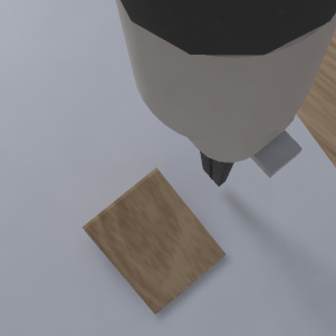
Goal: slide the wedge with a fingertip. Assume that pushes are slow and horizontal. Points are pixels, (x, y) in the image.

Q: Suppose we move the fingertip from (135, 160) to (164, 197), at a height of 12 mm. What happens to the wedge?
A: It slides, and turns clockwise by about 25° (seen from above).
